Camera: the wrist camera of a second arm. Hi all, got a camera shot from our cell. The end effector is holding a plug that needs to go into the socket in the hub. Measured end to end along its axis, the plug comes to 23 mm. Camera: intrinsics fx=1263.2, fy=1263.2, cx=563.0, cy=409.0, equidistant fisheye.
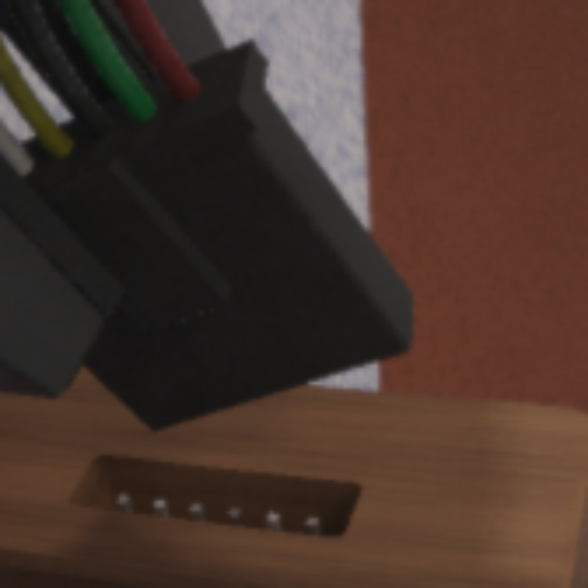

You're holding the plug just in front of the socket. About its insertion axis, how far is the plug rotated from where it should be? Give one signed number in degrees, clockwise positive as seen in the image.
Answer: -7.8°

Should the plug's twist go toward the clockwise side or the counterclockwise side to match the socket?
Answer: clockwise

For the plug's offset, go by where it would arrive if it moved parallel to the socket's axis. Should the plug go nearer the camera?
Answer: Yes

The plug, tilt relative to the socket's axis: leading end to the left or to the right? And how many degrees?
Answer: Right, 26.1°

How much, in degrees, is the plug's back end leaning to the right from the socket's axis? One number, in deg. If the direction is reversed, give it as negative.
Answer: -26.1

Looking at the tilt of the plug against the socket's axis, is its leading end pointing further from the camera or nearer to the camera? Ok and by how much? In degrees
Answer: Further, 10.5°

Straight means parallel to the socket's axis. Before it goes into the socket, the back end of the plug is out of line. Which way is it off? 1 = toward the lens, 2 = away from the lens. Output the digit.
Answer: 1

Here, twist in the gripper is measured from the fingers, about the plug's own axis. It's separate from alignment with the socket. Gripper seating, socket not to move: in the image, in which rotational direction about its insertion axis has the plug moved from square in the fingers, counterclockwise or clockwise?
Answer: Counterclockwise
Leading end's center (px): [278, 365]
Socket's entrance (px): [212, 494]
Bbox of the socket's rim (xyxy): [64, 453, 364, 539]
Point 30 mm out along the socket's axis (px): [146, 107]
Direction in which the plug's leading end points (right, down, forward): [0.35, 0.54, 0.76]
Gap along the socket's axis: 9.3 mm
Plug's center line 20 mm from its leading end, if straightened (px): [247, 96]
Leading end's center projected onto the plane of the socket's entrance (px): [293, 469]
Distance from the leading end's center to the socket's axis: 6.3 mm
